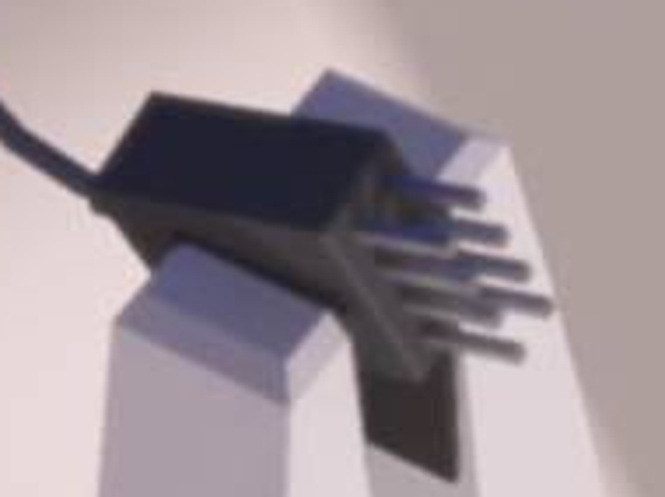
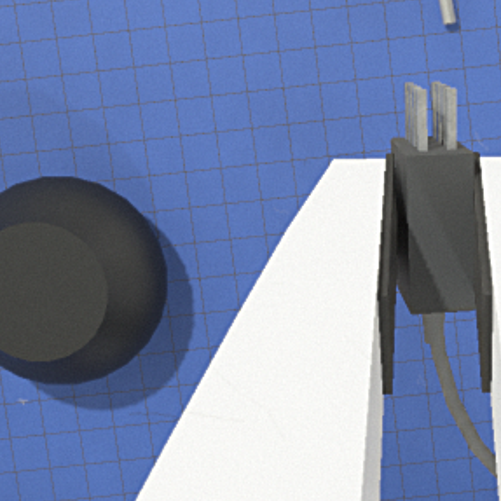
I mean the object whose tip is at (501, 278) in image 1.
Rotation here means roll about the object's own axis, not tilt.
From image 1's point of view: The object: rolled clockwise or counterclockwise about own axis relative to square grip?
counterclockwise
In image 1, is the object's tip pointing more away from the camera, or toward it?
toward
